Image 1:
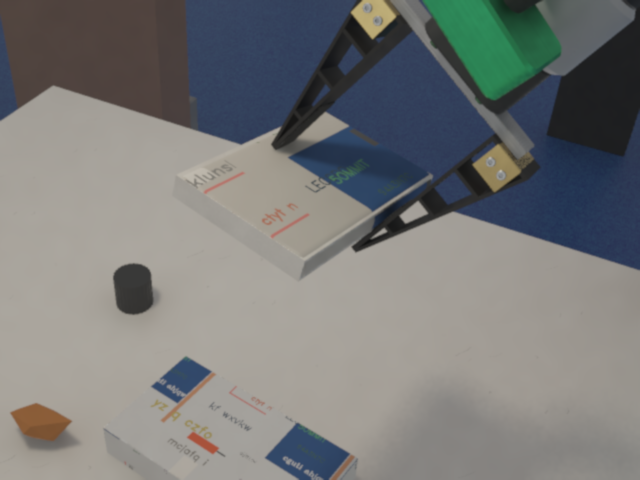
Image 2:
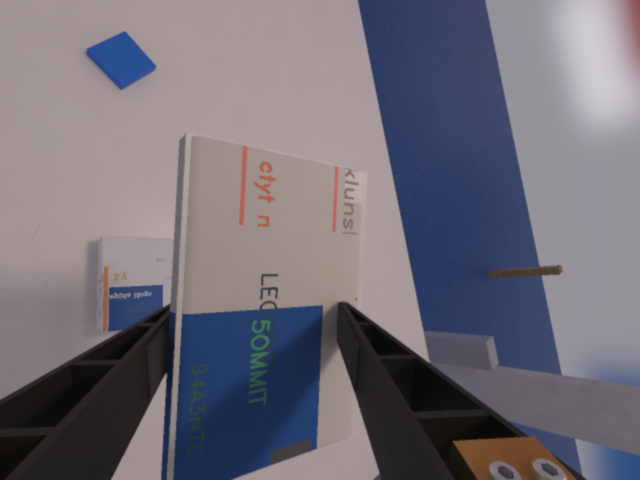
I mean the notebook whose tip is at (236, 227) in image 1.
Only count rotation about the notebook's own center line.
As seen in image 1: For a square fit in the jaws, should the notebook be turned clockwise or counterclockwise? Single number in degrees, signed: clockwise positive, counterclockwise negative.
25
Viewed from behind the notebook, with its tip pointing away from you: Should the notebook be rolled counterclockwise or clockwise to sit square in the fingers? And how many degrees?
25° counterclockwise
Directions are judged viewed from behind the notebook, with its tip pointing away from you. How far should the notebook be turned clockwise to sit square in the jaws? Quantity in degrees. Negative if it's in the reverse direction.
-25
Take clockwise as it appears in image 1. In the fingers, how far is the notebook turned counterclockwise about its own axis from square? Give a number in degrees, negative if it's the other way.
25
